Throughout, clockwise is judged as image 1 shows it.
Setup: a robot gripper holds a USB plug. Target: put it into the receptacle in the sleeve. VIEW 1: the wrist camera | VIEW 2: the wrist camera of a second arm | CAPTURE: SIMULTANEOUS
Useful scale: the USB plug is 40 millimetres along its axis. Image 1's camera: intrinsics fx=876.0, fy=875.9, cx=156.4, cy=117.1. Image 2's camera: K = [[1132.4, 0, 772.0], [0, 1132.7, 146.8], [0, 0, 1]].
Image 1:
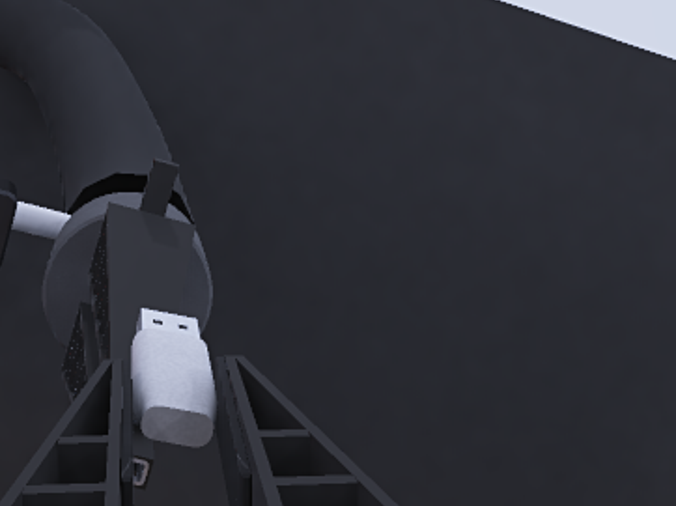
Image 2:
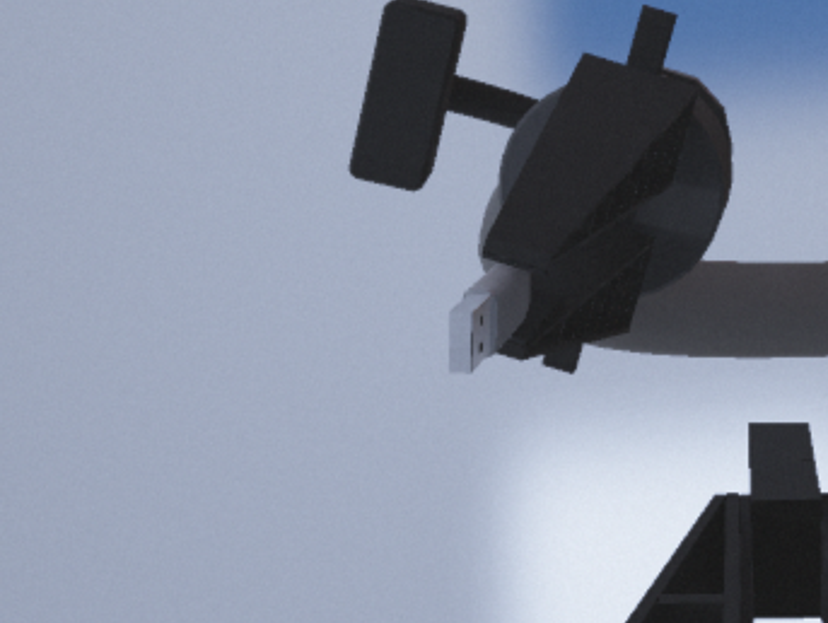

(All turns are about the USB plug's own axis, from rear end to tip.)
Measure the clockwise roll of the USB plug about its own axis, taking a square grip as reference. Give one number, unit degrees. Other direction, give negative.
13
